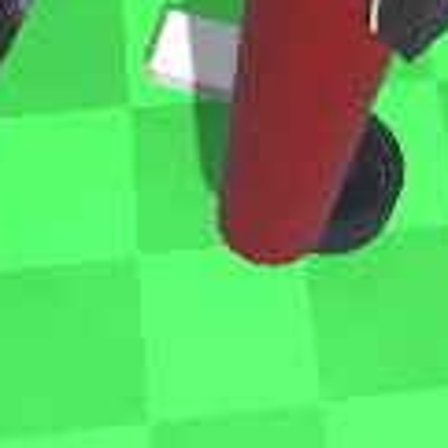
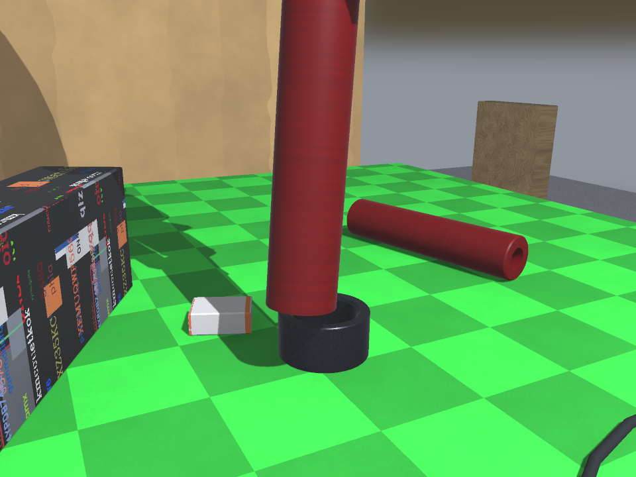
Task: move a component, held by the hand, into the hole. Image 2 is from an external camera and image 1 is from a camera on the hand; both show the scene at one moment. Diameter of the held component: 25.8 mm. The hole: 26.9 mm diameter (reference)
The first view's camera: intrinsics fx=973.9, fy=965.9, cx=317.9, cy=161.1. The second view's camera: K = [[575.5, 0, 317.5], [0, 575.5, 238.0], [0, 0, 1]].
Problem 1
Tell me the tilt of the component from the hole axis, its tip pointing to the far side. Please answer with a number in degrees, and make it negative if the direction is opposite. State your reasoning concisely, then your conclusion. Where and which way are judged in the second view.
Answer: If it were straight, the component would be seen about 67° from end-on
It's seen about 73° from end-on
Its rear end leans 73 - 67 = 6° to the far side, so its tip points to the near side
Answer: -6
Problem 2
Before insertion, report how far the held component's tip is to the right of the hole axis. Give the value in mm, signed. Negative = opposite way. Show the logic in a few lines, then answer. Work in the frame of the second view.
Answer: Tip at [301, 304], hole at [324, 308]
Gap along the axis ≈ 10.8 mm
Pushed straight in, it lands at [300, 331]
Its miss has a component of 22.9 px left
Scale that way ≈ 2.58 px/mm
Offset = 22.9 / 2.58 = 8.9 mm
Answer: -8.9
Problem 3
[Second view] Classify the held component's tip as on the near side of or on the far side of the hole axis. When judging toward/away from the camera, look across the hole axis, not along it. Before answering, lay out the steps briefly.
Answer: The second view: tip at [301, 304], hole at [324, 308]
The first view: tip at [270, 216], hole at [332, 166]
Let g be the gap along the axis, d the offset away from the second view's camera, and s the offset to the right in the second view
s ≈ -8.9 mm
In the second view it looks 1.3 mm out along the axis: 0.92 g + 0.4 d + 0.01 s = 1.3
In the first view it looks -14.6 mm out along the axis: 0.35 g + 0.92 d - 0.16 s = -14.6
Solving: g = 10.9 mm, d = -21.6 mm
Answer: near side
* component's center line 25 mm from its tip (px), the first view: [281, 173]
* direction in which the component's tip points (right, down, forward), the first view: [-0.14, 0.42, 0.89]
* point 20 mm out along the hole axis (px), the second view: [324, 262]
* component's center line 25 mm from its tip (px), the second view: [305, 237]
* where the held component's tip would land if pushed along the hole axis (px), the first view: [270, 229]
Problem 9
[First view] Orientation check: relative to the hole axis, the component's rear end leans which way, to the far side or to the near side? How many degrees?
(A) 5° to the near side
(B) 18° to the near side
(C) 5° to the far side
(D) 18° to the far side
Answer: C
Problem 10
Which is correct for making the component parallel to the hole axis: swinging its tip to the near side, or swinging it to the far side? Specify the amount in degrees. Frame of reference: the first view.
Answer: far side, 5°
